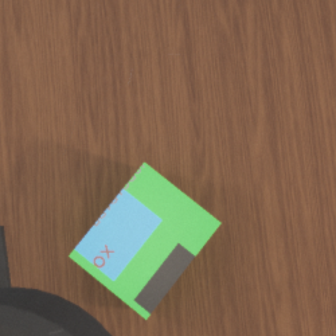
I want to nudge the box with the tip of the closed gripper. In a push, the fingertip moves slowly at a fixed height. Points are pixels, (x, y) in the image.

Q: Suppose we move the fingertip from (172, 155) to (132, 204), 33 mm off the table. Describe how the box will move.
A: It slides, and turns counterclockwise by about 20° (seen from above).

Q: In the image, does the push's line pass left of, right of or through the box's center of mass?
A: Left of it

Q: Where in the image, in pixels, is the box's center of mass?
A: (145, 239)

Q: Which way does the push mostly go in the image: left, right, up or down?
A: down
